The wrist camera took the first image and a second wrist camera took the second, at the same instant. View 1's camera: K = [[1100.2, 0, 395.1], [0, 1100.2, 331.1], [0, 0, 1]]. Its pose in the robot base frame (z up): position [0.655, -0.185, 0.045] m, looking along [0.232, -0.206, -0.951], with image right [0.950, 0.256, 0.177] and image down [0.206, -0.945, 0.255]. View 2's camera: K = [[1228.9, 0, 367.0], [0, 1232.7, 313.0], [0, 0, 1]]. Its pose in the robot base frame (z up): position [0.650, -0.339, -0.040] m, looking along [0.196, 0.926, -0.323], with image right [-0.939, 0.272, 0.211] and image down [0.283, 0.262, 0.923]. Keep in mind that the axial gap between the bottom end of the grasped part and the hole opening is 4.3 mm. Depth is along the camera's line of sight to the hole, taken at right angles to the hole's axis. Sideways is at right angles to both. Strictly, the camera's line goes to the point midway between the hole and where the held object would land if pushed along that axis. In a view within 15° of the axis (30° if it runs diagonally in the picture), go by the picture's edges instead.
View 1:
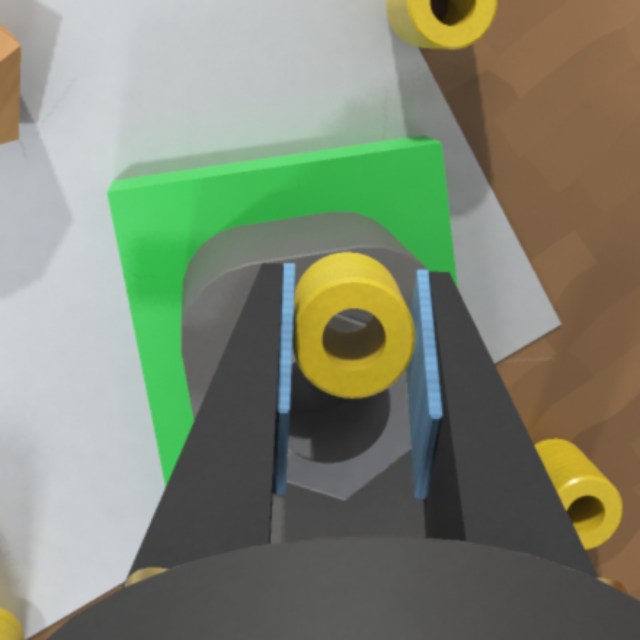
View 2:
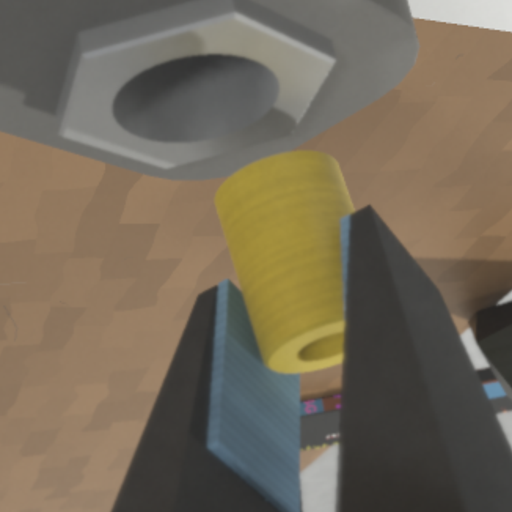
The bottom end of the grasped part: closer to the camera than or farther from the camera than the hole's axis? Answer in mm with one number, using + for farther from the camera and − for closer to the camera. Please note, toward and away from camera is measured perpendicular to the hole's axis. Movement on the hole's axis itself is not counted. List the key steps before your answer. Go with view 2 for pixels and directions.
View 2: leading end at [277, 185], hole at [196, 100]
View 1: leading end at [347, 305], hole at [331, 406]
Let g be the gap along the axis, d the offset away from view 2's camera, and s the offset to the right in view 2
s ≈ 6.8 mm
In view 2 it looks 11.0 mm out along the axis: 0.87 g + 0.5 d - 0.01 s = 11.0
In view 1 it looks -12.3 mm out along the axis: 0.34 g - 0.6 d - 0.72 s = -12.3
Solving: g = 4.2 mm, d = 14.7 mm
=> 14.7
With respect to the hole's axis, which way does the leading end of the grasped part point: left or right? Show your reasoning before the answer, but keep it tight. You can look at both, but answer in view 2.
Leading end at [277, 185]
20 mm back along its center line: [328, 342]
If it were straight, that would be at [311, 347]
The difference has a component of 18.1 px right
At about 9.08 px/mm, that's 18.1 / 9.08 = 2.0 mm
Its tail end leans asin(2.0 / 20) = 6° that way, so its leading end points left
=> left
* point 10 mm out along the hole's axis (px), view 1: [340, 430]
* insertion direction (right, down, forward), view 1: [-0.18, -0.26, 0.95]
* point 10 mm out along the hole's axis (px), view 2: [213, 185]
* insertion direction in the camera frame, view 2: [-0.21, -0.92, 0.32]
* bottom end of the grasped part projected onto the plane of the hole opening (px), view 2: [270, 152]
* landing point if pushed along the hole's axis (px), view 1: [343, 298]
